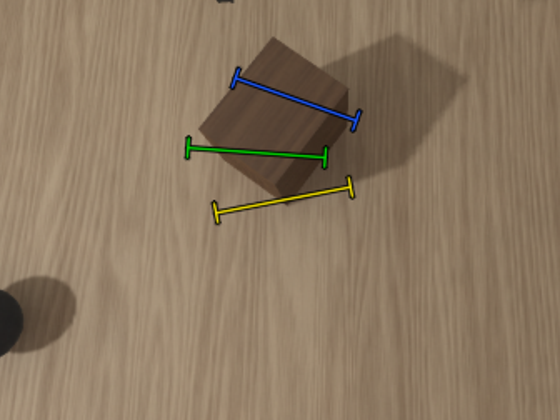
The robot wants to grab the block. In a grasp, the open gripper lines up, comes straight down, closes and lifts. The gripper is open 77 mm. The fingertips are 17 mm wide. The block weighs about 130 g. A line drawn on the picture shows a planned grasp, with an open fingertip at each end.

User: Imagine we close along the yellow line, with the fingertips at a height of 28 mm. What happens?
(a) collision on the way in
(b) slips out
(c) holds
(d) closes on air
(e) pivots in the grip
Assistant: b
